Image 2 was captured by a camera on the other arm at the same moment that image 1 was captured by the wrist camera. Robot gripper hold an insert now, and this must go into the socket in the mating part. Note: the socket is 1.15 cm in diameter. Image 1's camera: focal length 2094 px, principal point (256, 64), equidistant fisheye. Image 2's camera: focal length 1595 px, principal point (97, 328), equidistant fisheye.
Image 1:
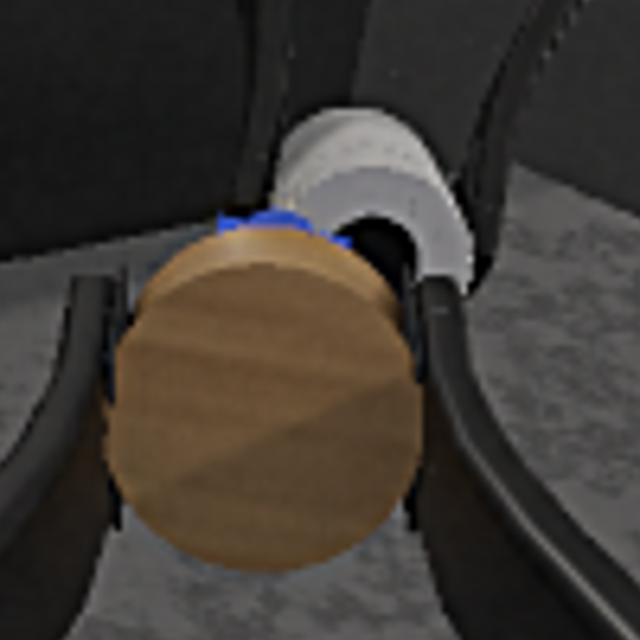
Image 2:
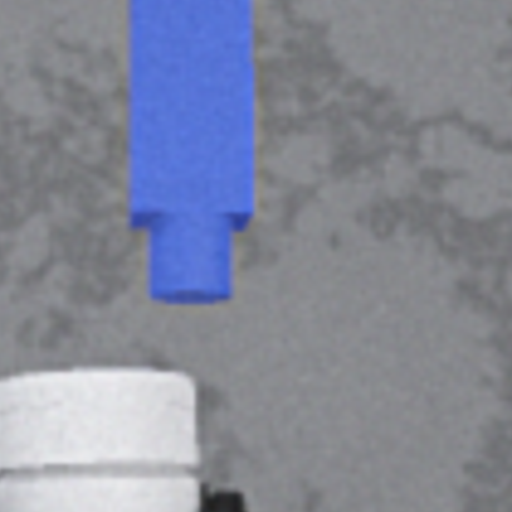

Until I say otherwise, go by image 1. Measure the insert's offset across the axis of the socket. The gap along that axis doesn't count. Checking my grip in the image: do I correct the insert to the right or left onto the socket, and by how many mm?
Right, 11.6 mm
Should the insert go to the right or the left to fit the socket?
It should go to the right.
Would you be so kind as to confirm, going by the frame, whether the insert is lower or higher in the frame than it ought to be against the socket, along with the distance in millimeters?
Higher, 3.6 mm
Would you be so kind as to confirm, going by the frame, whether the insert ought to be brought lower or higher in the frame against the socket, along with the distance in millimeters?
Lower, 3.6 mm
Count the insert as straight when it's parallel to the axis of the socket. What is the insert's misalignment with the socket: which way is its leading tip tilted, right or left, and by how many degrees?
Right, 2 degrees
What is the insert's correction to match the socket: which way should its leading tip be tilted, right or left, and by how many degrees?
Left, 2 degrees
